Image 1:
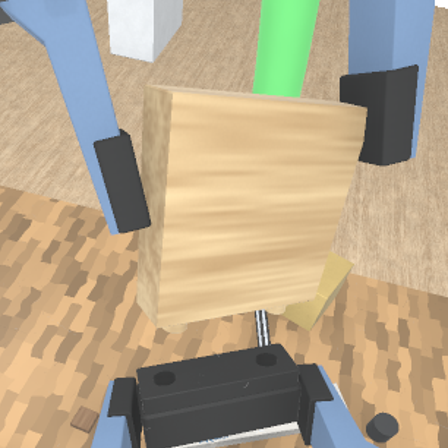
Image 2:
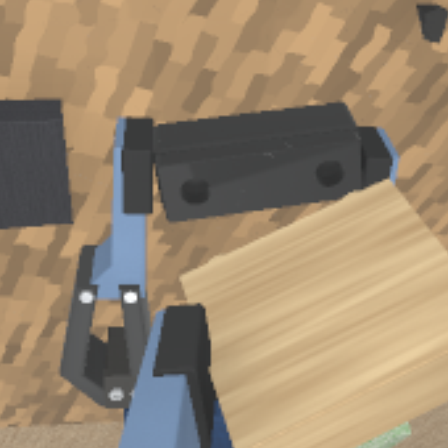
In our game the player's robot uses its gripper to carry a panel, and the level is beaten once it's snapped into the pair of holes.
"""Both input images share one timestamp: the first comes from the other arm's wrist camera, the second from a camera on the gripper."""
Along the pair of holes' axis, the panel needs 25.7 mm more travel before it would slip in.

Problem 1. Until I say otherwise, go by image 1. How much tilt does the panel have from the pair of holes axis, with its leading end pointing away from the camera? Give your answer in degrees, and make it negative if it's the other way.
+0.8

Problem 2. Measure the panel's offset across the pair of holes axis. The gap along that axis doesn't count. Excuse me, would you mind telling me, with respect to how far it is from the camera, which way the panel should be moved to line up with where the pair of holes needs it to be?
Farther from the camera

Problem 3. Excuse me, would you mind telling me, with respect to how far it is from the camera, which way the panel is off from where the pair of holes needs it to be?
Too near the camera

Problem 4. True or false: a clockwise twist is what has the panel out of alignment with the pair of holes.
False

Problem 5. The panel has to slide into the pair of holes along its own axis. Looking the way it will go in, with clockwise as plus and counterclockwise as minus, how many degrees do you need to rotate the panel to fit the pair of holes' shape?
+14.9°

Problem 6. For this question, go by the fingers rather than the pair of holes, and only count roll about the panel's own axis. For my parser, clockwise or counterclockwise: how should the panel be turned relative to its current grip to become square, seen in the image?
clockwise
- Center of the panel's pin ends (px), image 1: (226, 318)
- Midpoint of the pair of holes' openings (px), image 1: (216, 368)
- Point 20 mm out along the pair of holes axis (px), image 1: (214, 327)
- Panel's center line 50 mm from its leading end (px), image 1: (251, 180)
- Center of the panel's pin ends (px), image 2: (286, 233)
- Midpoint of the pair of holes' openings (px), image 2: (263, 182)
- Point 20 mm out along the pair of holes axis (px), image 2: (270, 214)
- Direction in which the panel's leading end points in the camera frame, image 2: [-0.33, -0.57, 0.76]
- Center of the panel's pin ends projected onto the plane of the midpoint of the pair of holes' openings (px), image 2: (276, 191)
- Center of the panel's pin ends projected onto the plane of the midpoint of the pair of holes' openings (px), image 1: (227, 372)
